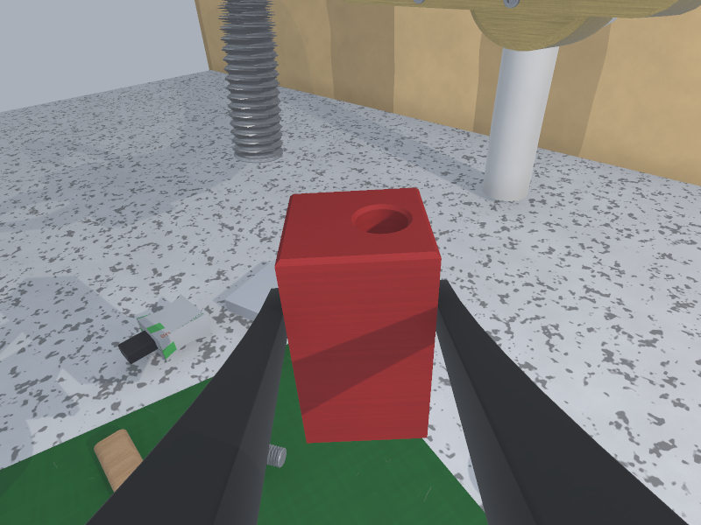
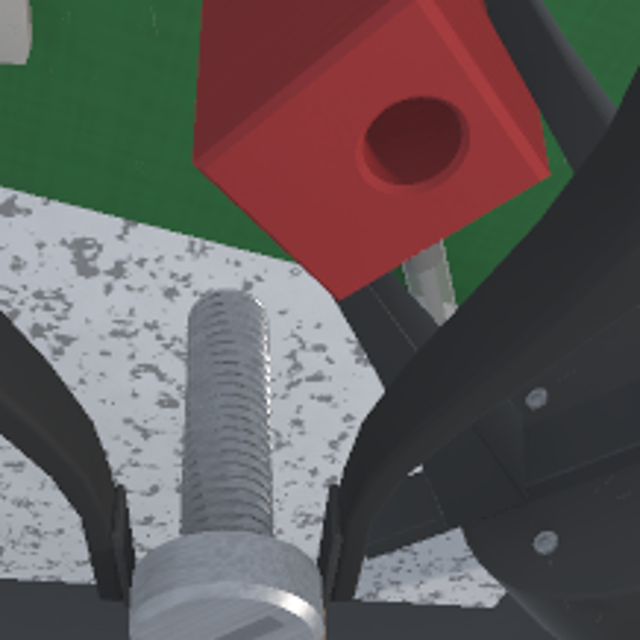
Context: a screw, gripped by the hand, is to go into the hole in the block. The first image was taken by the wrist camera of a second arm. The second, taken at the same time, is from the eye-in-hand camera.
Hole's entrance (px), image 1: (381, 218)
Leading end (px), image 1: (258, 155)
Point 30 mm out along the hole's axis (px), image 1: (380, 93)
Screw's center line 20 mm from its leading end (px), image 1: (251, 65)
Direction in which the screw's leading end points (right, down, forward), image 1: [-0.03, 0.85, 0.52]
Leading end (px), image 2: (227, 319)
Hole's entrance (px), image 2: (412, 148)
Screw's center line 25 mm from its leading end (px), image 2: (227, 451)
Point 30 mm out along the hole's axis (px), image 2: (426, 317)
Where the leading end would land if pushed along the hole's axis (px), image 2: (230, 239)
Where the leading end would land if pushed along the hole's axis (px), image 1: (269, 214)
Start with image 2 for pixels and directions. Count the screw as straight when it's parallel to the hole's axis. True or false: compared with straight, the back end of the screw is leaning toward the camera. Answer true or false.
true
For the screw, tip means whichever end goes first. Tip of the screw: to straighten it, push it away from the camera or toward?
Toward
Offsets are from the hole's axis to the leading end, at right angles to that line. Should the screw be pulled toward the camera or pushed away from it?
pulled
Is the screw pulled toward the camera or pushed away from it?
pushed
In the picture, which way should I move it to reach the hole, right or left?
right
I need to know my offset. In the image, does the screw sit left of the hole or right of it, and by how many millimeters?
Left of it, 26.3 mm
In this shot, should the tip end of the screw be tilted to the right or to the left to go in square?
It should be tilted to the right.
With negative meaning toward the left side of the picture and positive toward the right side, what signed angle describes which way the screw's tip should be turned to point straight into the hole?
+2°
